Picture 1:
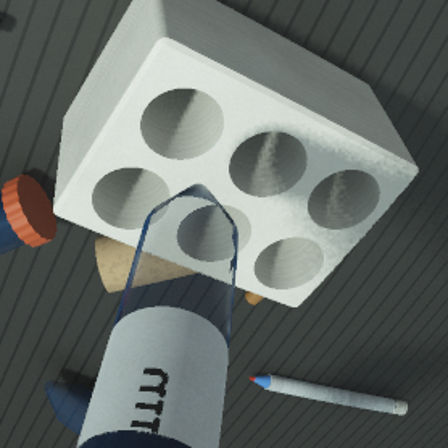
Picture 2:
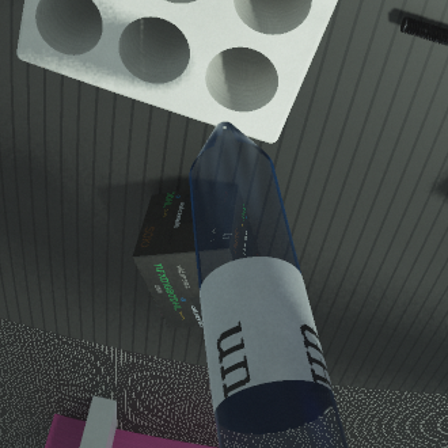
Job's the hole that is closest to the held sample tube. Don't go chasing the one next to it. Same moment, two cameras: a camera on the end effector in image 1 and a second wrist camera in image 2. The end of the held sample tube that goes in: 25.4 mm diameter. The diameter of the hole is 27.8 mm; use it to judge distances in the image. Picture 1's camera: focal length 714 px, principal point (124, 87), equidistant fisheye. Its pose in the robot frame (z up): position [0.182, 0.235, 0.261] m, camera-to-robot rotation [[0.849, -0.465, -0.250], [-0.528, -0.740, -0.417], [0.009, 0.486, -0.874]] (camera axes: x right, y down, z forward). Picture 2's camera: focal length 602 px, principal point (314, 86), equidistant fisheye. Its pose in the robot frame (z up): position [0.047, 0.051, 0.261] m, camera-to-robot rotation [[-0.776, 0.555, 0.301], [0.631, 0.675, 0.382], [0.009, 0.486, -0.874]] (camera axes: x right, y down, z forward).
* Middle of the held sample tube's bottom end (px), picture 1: (198, 193)
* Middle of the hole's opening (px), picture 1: (182, 125)
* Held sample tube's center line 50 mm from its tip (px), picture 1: (177, 304)
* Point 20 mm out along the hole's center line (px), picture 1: (187, 160)
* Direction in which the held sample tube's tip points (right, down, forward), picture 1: [0.18, -0.39, 0.90]
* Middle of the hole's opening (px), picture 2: (241, 80)
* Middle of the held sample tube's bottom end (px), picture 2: (224, 129)
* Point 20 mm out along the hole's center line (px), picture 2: (236, 108)
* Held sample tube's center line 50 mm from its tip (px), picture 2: (243, 243)
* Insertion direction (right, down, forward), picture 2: [-0.01, -0.49, 0.87]
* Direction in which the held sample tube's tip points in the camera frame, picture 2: [-0.21, -0.54, 0.81]
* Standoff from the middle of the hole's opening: 34.9 mm
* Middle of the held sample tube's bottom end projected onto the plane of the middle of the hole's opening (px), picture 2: (235, 78)
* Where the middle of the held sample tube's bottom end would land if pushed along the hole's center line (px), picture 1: (188, 128)

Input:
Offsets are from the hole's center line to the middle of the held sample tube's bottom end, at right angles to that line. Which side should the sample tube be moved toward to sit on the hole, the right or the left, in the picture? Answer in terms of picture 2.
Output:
right

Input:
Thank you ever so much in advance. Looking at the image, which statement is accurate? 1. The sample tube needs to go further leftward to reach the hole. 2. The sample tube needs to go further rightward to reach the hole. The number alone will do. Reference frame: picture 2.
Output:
2

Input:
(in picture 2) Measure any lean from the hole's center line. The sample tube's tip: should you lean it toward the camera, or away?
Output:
away

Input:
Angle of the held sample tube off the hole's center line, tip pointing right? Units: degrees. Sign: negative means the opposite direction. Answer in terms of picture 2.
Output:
-12.5

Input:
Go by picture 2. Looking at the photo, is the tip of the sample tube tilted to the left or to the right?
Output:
To the left.

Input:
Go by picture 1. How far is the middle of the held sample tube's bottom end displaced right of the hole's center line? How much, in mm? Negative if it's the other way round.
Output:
1.7
